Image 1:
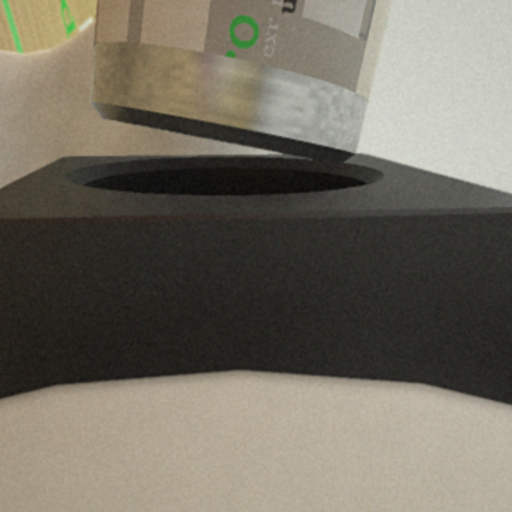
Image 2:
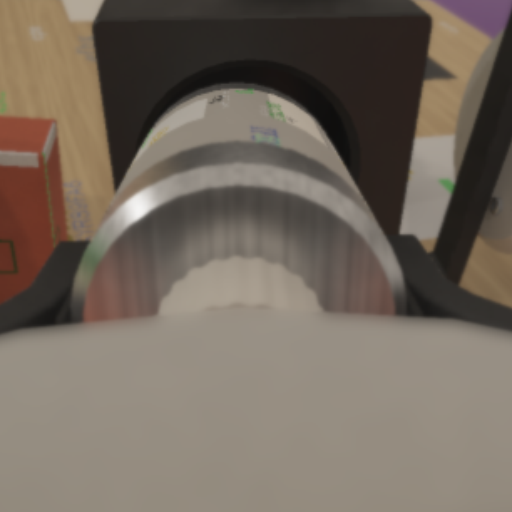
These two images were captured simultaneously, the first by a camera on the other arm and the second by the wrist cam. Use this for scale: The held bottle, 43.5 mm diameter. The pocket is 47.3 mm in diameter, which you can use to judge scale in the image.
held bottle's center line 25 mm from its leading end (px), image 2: (238, 223)
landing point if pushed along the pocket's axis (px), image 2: (236, 173)
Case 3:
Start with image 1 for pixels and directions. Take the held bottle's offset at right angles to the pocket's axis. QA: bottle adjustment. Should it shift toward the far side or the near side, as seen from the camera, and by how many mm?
Near side, 2.8 mm
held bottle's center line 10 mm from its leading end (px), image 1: (234, 76)
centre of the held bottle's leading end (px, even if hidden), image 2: (237, 182)
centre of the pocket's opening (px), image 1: (226, 171)
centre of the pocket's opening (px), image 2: (248, 173)
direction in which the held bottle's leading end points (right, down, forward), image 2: [-0.04, -0.41, 0.91]
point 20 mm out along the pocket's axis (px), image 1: (224, 32)
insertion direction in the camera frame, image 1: [0.00, 0.91, 0.40]
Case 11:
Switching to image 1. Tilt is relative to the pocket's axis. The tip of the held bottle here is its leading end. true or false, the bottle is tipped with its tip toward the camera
true
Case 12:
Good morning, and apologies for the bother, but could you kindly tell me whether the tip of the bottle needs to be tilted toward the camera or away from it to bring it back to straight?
Away
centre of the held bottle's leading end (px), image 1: (224, 142)
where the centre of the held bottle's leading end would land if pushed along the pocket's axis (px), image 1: (224, 169)
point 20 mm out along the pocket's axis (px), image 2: (256, 218)
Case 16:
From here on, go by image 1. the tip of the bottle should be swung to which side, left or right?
right
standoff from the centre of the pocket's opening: 4.3 mm
